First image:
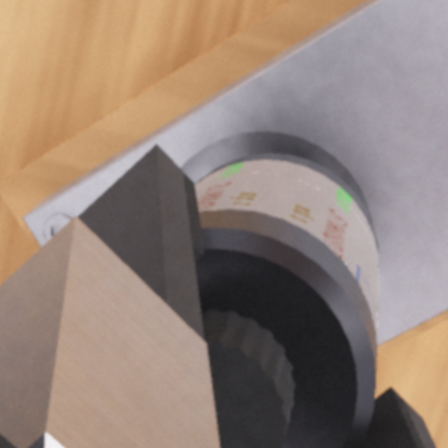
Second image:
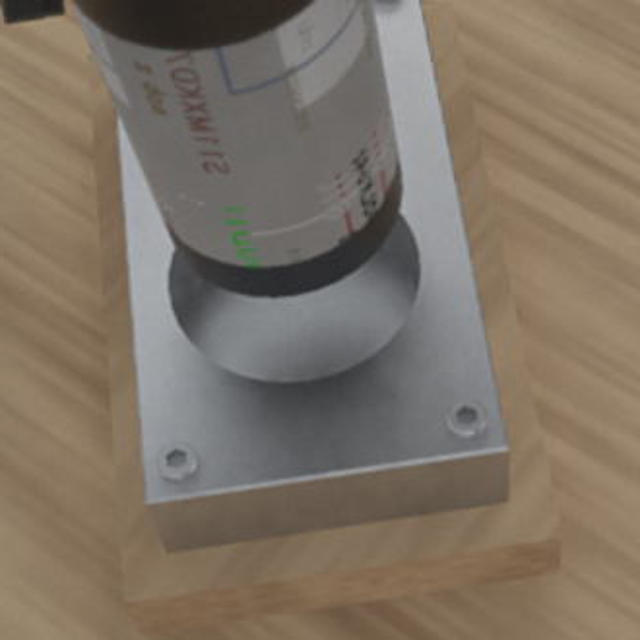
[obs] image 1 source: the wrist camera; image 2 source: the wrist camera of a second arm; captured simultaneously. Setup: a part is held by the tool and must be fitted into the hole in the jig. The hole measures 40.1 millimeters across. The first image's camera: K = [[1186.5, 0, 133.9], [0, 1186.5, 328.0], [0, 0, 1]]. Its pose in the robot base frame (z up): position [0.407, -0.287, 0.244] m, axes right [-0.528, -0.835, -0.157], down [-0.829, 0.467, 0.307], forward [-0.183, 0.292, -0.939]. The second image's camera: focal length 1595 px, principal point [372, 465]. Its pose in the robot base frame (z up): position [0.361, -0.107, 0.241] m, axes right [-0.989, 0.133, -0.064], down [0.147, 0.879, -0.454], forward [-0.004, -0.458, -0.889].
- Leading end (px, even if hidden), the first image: [271, 257]
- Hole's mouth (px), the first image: [261, 241]
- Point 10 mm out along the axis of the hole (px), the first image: [258, 255]
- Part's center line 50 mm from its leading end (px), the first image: [236, 338]
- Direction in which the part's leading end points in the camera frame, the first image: [0.20, -0.27, 0.94]
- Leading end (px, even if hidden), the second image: [285, 202]
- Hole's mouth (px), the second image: [293, 271]
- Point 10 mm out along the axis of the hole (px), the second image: [286, 234]
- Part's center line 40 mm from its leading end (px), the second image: [232, 21]
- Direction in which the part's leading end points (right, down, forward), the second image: [0.12, 0.43, 0.89]
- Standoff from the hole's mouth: 15 mm
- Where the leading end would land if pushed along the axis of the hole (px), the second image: [295, 258]
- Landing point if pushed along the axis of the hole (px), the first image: [275, 237]

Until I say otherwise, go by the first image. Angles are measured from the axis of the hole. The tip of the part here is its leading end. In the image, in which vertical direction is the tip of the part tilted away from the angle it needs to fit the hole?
Down

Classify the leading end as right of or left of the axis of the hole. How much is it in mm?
Right, 2 mm

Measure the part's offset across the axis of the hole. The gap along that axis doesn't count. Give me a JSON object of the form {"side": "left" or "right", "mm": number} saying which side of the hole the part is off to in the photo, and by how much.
{"side": "right", "mm": 2}

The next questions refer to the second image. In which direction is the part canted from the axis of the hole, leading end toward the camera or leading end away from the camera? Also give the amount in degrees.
Away, 1°
